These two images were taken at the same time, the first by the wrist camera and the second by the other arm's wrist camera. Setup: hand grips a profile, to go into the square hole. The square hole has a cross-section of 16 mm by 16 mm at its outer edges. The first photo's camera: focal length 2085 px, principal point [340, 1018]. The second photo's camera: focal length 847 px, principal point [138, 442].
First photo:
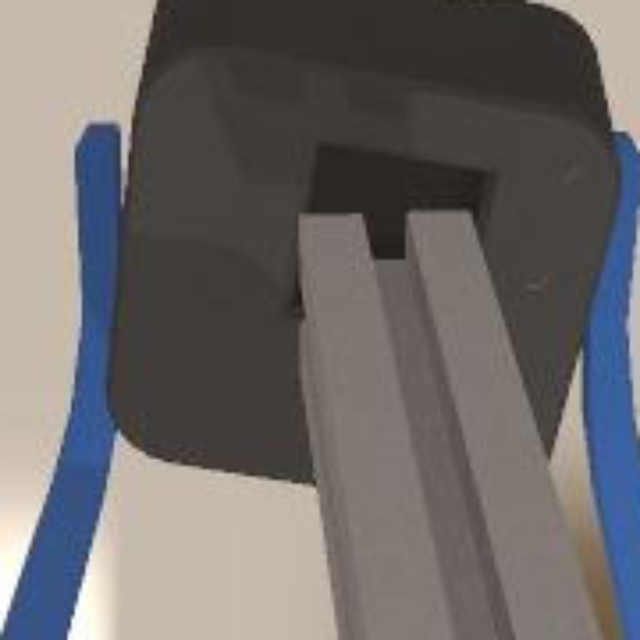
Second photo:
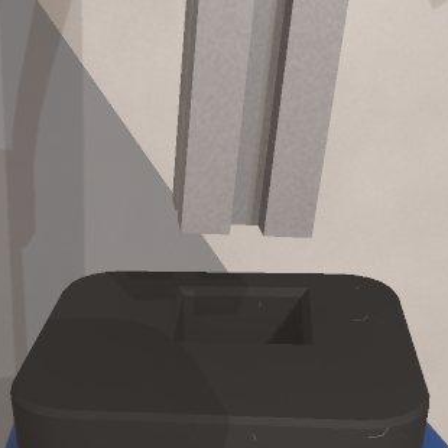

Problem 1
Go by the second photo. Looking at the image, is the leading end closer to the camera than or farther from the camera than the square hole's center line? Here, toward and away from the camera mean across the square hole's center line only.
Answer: Farther

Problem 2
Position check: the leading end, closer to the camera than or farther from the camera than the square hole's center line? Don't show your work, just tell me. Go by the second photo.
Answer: Farther

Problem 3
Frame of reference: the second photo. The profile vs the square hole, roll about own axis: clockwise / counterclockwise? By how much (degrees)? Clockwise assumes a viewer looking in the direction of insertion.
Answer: Counterclockwise, 10°

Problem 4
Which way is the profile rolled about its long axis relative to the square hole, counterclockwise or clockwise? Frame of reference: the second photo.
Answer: Counterclockwise

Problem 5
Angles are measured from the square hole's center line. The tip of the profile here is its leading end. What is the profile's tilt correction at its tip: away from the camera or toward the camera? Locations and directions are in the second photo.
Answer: The tip needs 2° away from the camera.

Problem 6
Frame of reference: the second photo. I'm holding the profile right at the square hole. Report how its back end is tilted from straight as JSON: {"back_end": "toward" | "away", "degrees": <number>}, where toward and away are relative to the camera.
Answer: {"back_end": "away", "degrees": 2}

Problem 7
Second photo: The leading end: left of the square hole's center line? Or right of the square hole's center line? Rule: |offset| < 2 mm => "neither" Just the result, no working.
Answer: neither

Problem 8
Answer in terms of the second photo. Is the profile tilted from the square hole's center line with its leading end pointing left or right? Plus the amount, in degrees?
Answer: Left, 5°

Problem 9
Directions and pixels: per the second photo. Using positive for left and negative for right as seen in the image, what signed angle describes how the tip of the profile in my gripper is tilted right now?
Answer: 5°
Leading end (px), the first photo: [383, 295]
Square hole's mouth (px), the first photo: [387, 244]
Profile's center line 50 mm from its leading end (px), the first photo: [447, 591]
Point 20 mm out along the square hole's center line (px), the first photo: [388, 343]
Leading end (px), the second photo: [237, 217]
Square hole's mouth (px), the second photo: [239, 312]
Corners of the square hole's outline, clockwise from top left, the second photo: [183, 288], [301, 290], [304, 341], [171, 338]
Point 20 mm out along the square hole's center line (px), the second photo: [244, 152]
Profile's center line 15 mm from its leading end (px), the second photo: [252, 84]
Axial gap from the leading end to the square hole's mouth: 12 mm
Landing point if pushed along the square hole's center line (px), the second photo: [235, 310]
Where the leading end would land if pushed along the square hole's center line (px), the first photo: [382, 236]

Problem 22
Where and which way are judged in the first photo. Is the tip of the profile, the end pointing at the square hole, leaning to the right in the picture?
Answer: No

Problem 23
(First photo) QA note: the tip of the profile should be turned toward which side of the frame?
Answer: Right
